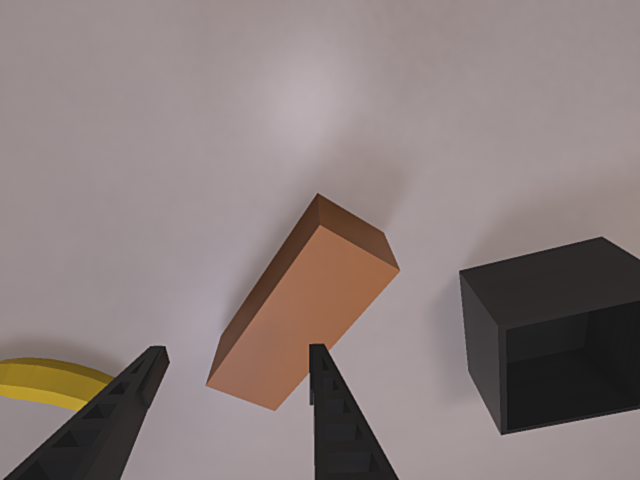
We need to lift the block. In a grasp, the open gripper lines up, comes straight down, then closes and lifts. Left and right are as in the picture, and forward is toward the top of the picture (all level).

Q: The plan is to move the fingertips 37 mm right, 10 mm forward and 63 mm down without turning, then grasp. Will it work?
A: No
